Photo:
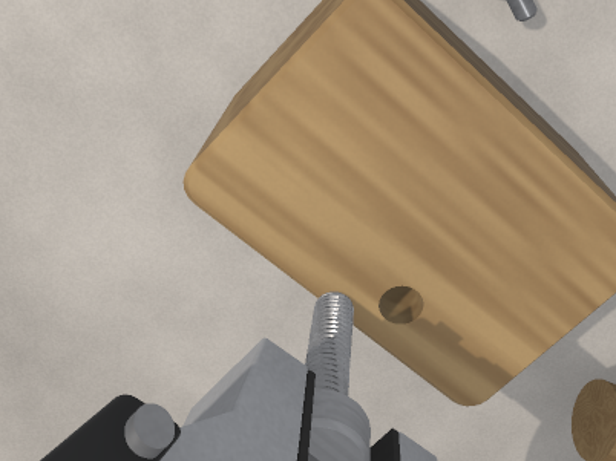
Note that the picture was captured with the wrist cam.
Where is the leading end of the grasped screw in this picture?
[334, 307]

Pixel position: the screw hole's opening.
[401, 305]

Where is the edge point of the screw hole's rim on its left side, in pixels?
[378, 306]

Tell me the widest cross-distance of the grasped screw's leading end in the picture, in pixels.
39 px

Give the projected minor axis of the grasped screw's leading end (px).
33 px

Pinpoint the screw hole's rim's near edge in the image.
[401, 286]

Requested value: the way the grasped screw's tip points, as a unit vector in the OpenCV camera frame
[0.00, -0.26, 0.96]

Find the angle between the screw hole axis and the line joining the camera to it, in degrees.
37.1°

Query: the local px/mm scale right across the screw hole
5.0

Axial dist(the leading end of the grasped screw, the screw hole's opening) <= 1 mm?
Yes

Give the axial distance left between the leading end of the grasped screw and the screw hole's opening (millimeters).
0.3 mm

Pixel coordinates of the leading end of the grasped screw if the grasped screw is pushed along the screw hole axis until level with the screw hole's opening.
[334, 306]

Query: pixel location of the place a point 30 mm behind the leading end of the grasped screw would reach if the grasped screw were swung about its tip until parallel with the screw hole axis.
[326, 435]

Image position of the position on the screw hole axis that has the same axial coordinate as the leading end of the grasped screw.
[401, 306]

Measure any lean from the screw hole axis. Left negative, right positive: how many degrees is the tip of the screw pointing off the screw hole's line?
1.7°

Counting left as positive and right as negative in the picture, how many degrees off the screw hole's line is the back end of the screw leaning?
1.7°

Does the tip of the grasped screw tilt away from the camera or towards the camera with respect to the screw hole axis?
Away

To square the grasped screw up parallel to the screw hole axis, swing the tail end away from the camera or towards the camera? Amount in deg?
Away, 1.7°

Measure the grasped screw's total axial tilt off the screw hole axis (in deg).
2.4°
